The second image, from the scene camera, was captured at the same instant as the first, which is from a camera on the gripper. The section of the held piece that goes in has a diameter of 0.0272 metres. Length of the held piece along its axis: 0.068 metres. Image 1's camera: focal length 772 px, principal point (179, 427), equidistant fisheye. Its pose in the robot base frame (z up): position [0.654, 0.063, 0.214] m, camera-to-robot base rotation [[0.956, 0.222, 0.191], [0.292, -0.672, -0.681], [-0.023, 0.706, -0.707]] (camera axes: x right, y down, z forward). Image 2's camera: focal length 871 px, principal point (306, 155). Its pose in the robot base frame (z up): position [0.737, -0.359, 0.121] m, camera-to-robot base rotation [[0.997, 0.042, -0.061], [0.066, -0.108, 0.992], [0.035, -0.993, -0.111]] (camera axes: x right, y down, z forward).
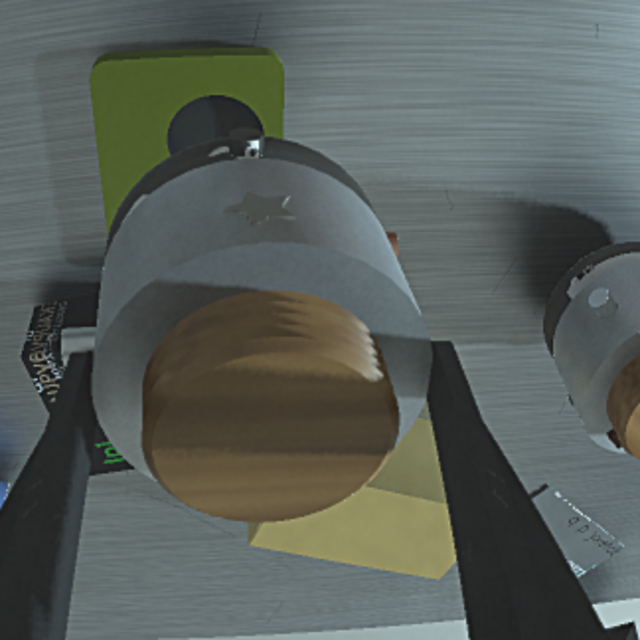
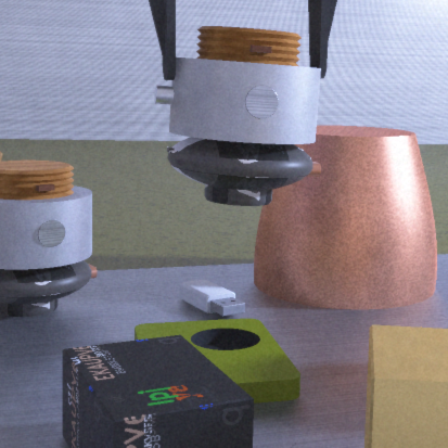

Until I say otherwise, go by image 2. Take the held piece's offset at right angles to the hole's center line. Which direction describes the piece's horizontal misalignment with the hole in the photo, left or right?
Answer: Right
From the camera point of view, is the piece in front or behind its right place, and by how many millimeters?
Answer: Behind, 3.8 mm
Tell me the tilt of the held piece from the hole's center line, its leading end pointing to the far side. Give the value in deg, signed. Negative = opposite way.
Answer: -0.7
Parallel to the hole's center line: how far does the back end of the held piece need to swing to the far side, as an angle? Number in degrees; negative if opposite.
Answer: -0.7
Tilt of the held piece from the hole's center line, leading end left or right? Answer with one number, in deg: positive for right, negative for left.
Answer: -2.5
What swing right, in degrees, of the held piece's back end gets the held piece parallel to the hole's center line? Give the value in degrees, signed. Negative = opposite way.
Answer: -2.5
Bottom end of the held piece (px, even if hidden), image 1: (238, 227)
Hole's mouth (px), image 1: (215, 140)
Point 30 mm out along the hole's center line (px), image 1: (217, 187)
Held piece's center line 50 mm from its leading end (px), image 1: (262, 372)
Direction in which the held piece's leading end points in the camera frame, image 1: [-0.02, -0.70, 0.71]
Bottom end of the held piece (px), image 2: (238, 200)
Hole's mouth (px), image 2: (225, 338)
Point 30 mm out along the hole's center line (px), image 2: (227, 265)
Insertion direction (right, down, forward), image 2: [-0.03, 0.99, 0.11]
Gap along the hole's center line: 55.8 mm
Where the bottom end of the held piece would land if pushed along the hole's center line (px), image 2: (234, 335)
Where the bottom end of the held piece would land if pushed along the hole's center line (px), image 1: (230, 130)
